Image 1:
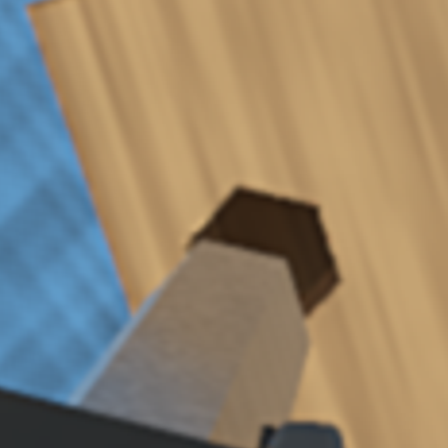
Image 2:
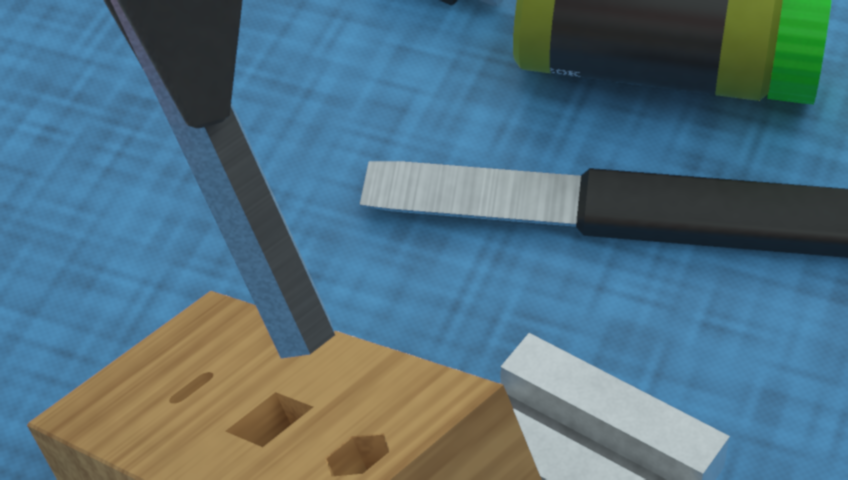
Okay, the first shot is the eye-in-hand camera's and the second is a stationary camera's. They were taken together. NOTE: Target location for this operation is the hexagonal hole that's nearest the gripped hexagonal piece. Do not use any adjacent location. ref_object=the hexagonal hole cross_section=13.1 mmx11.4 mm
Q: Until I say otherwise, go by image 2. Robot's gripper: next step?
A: It's lined up and straight, so slide it straight in.
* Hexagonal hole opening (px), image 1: (263, 263)
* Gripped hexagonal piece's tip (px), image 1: (227, 322)
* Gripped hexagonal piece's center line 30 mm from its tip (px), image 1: (180, 415)
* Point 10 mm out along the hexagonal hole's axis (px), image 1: (252, 282)
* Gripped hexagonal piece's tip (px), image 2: (306, 339)
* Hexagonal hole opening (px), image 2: (357, 454)
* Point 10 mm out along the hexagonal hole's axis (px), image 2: (337, 411)
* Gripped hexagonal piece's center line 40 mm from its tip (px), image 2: (215, 145)
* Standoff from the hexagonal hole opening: 26 mm
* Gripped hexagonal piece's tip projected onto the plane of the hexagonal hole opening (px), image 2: (358, 454)
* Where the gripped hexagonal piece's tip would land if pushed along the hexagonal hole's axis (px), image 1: (259, 265)
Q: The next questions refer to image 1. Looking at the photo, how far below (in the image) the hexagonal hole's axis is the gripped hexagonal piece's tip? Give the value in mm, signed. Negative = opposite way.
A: 0
